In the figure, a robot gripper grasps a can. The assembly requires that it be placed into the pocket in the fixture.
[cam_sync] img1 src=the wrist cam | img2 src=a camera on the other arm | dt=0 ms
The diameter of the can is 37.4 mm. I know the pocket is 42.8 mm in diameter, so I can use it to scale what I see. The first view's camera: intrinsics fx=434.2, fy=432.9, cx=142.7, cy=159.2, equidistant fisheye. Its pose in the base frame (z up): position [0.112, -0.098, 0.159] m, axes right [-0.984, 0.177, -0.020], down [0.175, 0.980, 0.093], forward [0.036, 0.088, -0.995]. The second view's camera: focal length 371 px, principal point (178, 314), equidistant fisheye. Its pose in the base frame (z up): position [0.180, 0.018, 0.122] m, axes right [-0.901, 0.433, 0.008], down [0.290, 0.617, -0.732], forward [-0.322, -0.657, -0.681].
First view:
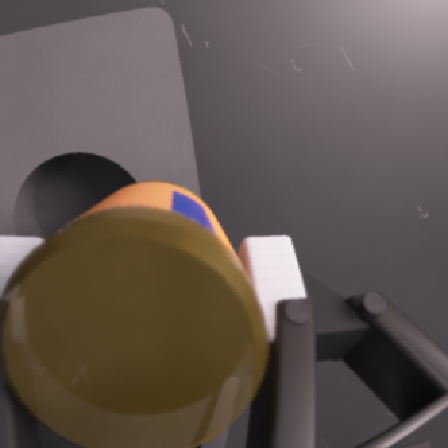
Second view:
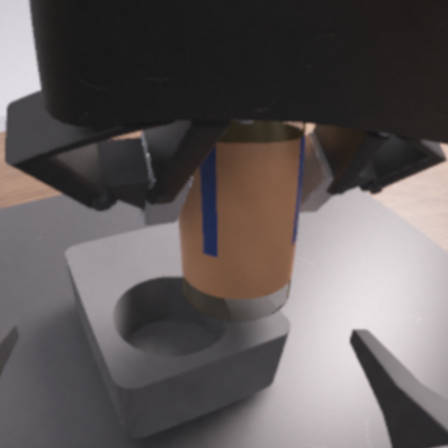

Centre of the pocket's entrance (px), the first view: (80, 221)
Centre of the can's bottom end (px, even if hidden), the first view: (154, 244)
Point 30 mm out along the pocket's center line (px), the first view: (60, 251)
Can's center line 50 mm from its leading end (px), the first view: (139, 305)
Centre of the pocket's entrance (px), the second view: (171, 311)
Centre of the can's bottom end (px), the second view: (236, 290)
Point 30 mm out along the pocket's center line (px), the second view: (171, 240)
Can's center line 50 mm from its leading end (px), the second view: (238, 150)
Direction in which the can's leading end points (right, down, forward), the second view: [0.07, 0.77, 0.64]
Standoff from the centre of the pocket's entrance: 8.5 mm
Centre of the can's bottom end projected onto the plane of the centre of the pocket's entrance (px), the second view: (233, 308)
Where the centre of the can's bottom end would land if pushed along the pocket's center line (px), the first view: (154, 236)
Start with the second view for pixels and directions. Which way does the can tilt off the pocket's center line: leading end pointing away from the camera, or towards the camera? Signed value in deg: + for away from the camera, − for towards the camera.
-3
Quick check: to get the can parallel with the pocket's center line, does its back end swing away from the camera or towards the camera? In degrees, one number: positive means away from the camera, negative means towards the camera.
-3
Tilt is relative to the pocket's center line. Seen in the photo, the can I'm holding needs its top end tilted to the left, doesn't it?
No
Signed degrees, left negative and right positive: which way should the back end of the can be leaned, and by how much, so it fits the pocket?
+5°
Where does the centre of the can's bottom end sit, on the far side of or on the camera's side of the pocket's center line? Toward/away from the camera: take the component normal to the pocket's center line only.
Far side
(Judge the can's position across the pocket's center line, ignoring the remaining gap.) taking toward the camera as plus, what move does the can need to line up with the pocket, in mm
+4.0 mm
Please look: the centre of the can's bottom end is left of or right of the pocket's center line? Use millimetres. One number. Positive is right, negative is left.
22.6
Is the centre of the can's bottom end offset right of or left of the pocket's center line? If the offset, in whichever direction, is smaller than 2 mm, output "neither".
Right
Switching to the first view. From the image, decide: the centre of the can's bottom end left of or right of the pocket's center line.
Right
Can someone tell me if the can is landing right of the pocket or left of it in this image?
It's landing right of it.
